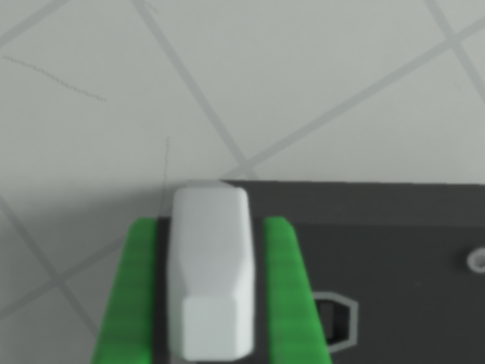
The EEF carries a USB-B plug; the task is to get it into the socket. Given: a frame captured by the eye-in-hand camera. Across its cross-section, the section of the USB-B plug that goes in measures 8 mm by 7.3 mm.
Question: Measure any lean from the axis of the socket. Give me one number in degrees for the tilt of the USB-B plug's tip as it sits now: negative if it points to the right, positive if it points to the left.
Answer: +4.7°
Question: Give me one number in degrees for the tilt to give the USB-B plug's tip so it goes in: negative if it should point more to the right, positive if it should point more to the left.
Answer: -4.7°
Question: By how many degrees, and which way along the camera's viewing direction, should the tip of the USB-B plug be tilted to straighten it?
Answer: 2.3° away from the camera
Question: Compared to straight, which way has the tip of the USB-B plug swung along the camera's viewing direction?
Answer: Toward the camera
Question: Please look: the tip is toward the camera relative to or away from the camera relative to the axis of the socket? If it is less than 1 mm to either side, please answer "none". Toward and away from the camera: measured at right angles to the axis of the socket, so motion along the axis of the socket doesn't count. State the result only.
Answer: Toward
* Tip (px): x=210, y=202
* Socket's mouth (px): x=326, y=322
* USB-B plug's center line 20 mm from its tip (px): x=210, y=252
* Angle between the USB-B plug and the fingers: 25.7°
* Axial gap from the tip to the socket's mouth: 7 mm
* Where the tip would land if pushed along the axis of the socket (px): x=213, y=189
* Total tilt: 5.2°
